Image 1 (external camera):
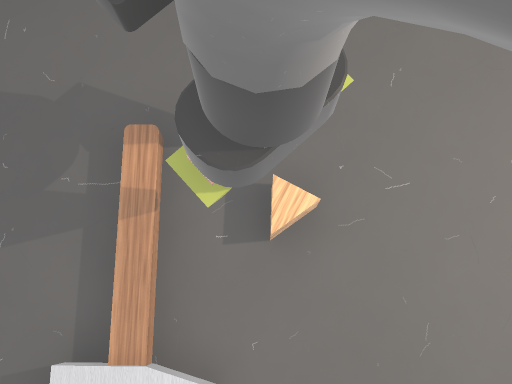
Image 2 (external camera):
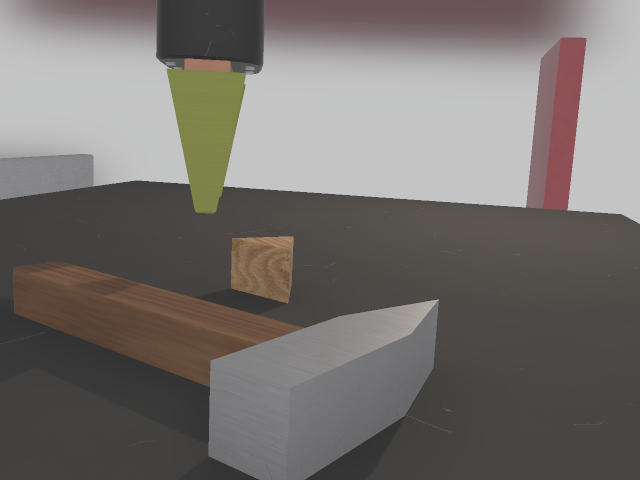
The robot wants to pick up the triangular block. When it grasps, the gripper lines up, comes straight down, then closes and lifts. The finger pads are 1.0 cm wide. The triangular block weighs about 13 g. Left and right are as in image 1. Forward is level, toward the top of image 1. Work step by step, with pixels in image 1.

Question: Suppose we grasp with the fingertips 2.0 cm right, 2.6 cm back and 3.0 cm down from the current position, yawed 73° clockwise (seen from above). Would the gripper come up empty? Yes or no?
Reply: Open fingertips: (248, 177) and (327, 223)
Their height above the table: 1.9 cm
Way in: clear.
The fingers overlap it by 1.0 cm from their tips.
Width at the pads: 3.5 cm
Once gripped, the pads press on it about 25° from head-on.
Weight: about 13 g
Center of mass: (287, 206), 0.4 cm horizontally from the middle of where it's gripped
The pads can hold that.
Answer: No
